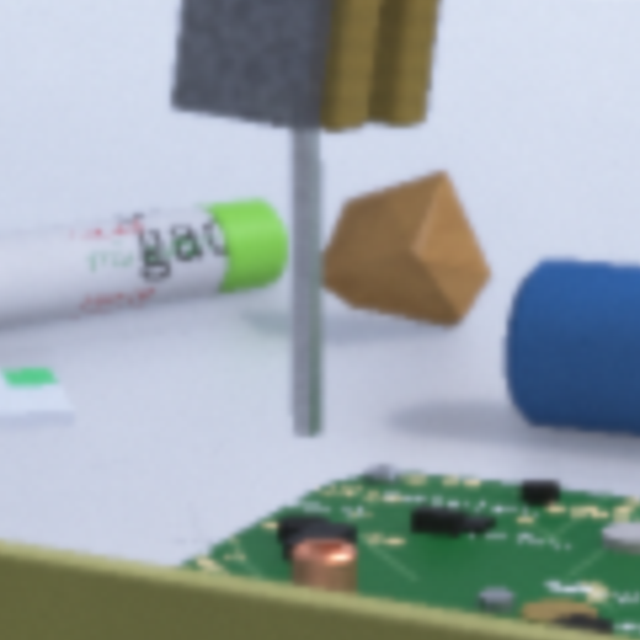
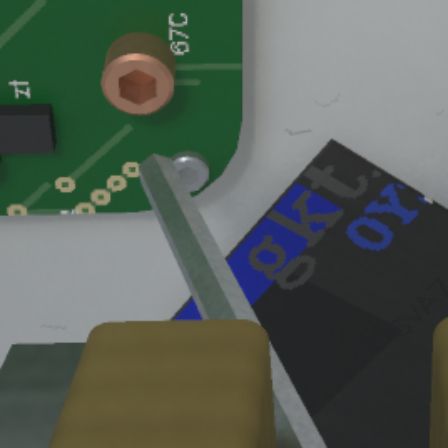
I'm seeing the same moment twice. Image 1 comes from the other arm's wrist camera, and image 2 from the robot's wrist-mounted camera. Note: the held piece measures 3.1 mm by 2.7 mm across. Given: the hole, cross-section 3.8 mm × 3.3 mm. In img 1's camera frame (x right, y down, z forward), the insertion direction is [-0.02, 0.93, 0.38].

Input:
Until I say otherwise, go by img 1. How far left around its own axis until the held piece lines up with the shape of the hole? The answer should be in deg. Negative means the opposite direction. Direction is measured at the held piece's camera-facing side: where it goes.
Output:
4
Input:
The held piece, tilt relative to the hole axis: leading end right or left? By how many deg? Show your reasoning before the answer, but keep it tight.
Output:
Leading end at [306, 431]
30 mm back along its center line: [305, 144]
If it were straight, that would be at [302, 114]
The difference has a component of 2.7 px right
At about 10.98 px/mm, that's 2.7 / 10.98 = 0.2 mm
Its back end leans asin(0.2 / 30) = 0° that way
Answer: 0°
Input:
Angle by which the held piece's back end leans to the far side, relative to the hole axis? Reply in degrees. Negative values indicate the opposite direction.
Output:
-17
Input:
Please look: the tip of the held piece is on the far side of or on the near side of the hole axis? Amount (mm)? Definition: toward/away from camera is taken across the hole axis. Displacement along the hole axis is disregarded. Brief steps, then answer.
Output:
Img 1: leading end at [306, 431], hole at [324, 548]
Img 2: leading end at [155, 169], hole at [137, 87]
Let g be the gap along the axis, d the offset away from img 1's camera, and s the offset to the right in img 1
s ≈ -1.5 mm
In img 1 it looks 11.2 mm out along the axis: 0.96 g + 0.28 d = 11.2
In img 2 it looks 2.2 mm across the axis (right is positive): -0.82 d - 0.57 s = 2.2
Solving: g = 12.1 mm, d = -1.6 mm
Answer: near side, 1.6 mm
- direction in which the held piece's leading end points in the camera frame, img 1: [-0.05, 0.77, 0.63]
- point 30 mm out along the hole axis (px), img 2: [106, 320]
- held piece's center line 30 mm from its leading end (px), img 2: [273, 408]
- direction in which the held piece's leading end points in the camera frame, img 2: [-0.40, -0.40, 0.83]
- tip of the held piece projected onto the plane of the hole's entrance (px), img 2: [162, 93]
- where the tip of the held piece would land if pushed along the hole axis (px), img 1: [308, 553]
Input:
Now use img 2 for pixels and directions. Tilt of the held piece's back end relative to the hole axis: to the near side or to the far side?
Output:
near side
